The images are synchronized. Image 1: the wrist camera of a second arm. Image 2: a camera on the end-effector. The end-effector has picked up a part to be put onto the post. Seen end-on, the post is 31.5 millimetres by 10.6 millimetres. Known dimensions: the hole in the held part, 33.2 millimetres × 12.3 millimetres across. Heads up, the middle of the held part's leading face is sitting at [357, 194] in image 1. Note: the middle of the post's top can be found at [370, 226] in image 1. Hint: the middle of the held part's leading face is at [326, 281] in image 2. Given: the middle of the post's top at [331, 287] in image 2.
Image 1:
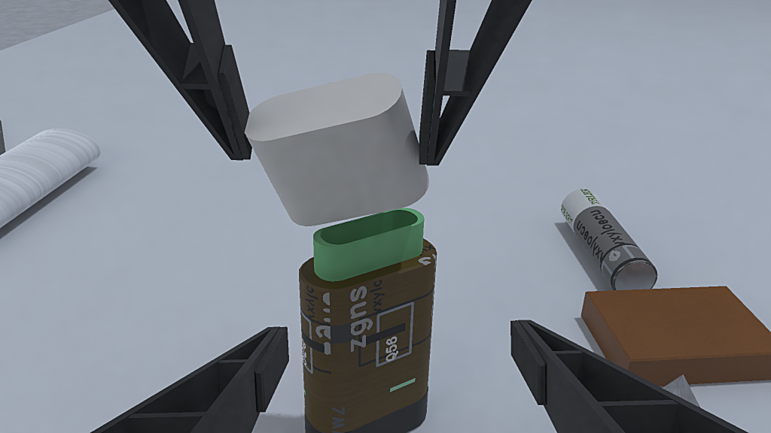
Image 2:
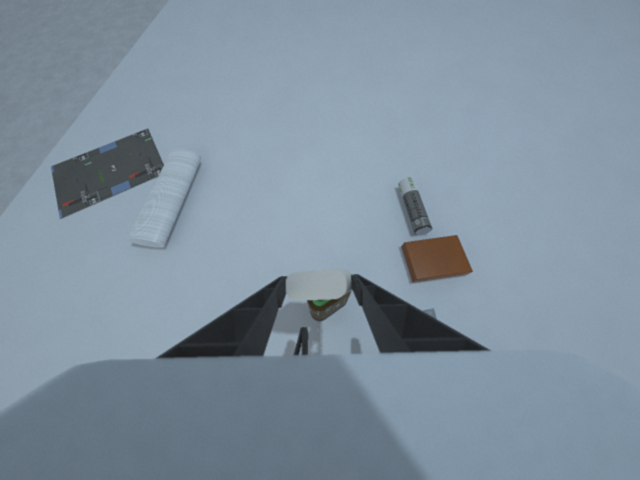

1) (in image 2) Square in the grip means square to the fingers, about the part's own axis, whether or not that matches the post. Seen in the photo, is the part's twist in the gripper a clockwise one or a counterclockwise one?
It's a counterclockwise twist.

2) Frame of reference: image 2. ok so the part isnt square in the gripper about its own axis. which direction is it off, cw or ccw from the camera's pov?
ccw

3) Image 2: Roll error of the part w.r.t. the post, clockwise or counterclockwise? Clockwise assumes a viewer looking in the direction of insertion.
Clockwise

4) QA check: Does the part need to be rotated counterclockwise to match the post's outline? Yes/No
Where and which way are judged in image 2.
Yes

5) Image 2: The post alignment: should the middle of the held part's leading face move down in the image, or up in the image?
Down

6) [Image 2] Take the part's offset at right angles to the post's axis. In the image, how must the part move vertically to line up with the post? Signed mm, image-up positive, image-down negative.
-1.8 mm

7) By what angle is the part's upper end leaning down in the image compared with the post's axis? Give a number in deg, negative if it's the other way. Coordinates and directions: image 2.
18

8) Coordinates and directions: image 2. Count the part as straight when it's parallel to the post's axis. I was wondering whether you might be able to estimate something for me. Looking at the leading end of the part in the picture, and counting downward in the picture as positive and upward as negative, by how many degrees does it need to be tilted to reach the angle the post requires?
+18°

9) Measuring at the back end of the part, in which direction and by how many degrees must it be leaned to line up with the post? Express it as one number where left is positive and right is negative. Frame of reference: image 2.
-16°

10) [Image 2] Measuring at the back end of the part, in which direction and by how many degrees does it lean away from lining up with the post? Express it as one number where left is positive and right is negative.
+16°
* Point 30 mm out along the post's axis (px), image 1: [371, 116]
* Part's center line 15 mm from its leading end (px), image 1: [340, 151]
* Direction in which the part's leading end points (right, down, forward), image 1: [0.26, 0.67, 0.70]
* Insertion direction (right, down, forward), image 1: [-0.02, 0.88, 0.47]
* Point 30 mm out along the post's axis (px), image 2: [333, 275]
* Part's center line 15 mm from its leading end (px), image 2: [321, 283]
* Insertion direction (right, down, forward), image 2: [0.03, 0.43, 0.90]
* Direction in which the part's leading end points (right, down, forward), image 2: [0.29, 0.11, 0.95]
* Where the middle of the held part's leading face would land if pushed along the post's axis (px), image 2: [326, 284]
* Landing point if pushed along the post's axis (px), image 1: [357, 222]

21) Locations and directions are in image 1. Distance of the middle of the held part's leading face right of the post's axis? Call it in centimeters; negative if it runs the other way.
-0.32

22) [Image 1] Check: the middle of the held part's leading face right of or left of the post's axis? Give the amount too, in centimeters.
0.32 cm left
